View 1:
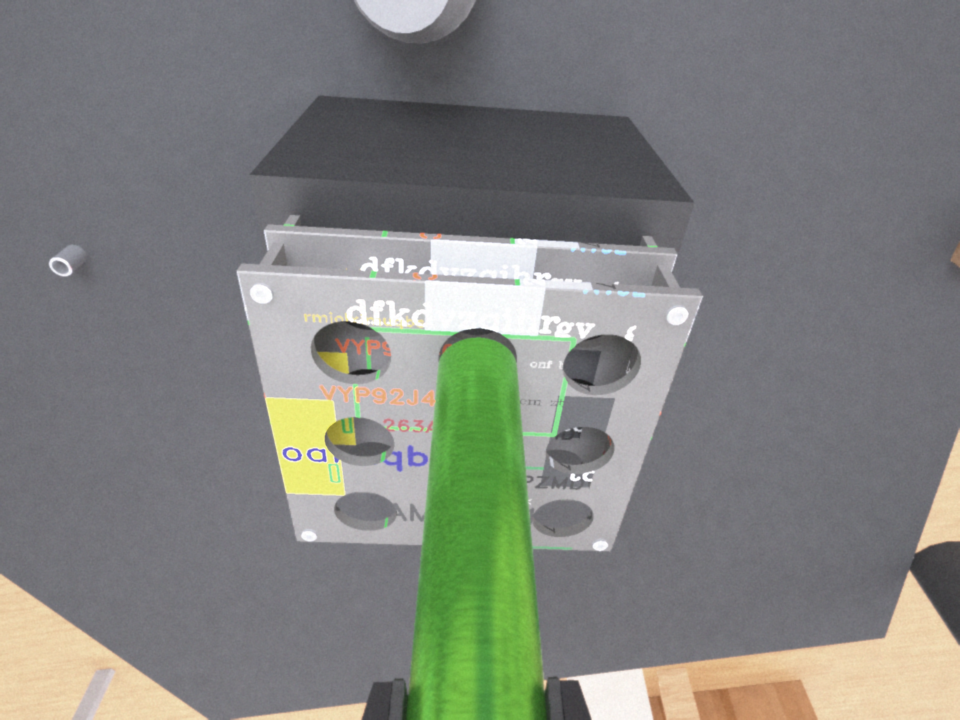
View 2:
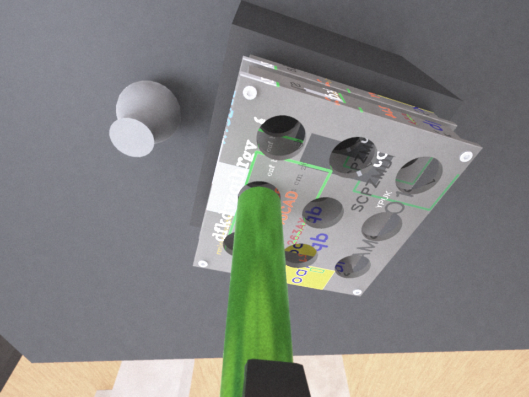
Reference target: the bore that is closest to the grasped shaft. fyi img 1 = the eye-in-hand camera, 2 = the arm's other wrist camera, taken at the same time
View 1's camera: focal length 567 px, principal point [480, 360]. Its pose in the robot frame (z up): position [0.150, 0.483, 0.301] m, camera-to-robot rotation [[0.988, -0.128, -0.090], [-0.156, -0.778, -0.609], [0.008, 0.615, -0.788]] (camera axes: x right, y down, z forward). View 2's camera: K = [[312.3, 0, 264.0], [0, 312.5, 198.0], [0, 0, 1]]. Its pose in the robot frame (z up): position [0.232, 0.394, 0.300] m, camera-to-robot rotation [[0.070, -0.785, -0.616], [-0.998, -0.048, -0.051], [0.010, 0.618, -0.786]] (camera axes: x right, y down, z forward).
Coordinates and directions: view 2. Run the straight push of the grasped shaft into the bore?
Yes. It's lined up and straight, so slide it straight in.
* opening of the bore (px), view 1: [477, 360]
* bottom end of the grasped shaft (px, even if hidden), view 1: [477, 365]
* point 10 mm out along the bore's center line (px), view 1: [477, 383]
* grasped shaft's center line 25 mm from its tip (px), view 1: [477, 430]
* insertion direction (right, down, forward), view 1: [-0.01, -0.62, 0.79]
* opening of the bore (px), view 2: [259, 198]
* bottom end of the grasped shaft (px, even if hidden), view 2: [259, 201]
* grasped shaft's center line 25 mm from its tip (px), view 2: [258, 238]
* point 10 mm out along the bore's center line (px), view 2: [259, 211]
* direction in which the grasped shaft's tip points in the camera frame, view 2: [-0.01, -0.62, 0.78]
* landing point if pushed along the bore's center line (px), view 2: [259, 198]
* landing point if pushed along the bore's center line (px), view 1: [477, 360]
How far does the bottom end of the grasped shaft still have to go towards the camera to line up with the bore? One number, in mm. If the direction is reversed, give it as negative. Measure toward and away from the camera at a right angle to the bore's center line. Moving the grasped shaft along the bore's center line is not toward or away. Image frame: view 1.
0.1
